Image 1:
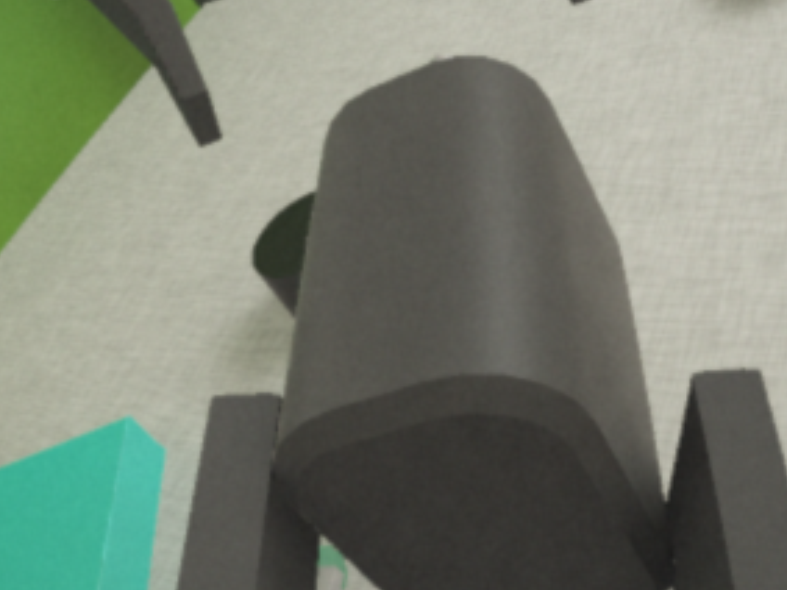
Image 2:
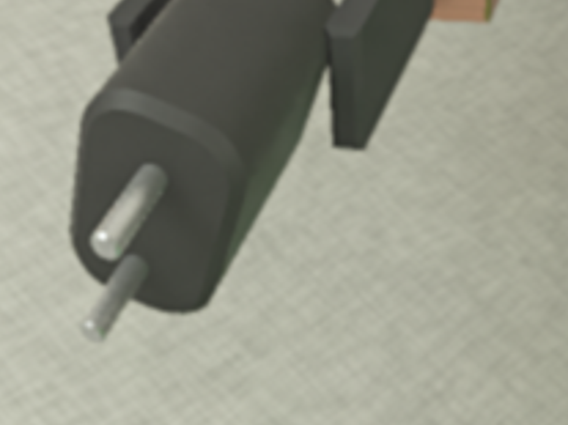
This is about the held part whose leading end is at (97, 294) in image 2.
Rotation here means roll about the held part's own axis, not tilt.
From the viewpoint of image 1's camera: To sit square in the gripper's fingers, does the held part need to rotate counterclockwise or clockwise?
clockwise
